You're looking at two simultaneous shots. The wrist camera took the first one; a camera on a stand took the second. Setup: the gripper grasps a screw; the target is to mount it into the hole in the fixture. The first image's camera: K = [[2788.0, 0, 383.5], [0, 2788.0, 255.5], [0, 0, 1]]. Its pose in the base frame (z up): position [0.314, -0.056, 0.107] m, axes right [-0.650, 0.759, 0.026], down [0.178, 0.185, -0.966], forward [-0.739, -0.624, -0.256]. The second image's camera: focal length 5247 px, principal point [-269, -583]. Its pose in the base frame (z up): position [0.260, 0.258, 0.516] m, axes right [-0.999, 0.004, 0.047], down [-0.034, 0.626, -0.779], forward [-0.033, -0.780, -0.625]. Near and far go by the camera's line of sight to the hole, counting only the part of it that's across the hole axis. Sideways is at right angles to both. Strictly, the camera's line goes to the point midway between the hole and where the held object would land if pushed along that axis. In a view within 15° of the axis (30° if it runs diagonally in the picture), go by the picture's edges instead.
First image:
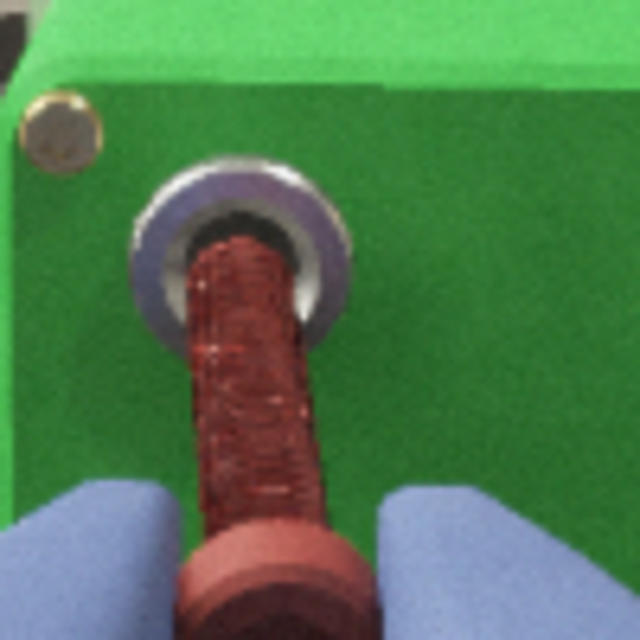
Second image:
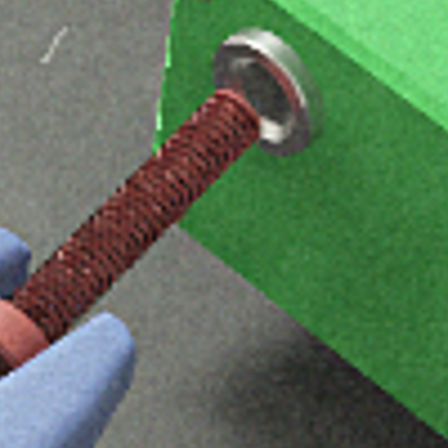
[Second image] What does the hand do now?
Tilt the screw's rear end 9° toward the top of the picture and 8° nearer to the camera, pivoting on its tip. Then slide it straight in.
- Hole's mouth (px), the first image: [241, 273]
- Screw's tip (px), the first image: [239, 287]
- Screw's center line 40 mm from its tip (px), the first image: [274, 599]
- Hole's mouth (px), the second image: [258, 99]
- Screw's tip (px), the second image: [238, 113]
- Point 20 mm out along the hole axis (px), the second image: [145, 177]
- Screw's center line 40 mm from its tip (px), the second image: [23, 329]
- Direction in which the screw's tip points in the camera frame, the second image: [0.68, -0.58, 0.45]
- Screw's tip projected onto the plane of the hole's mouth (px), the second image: [258, 99]
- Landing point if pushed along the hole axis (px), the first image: [240, 273]
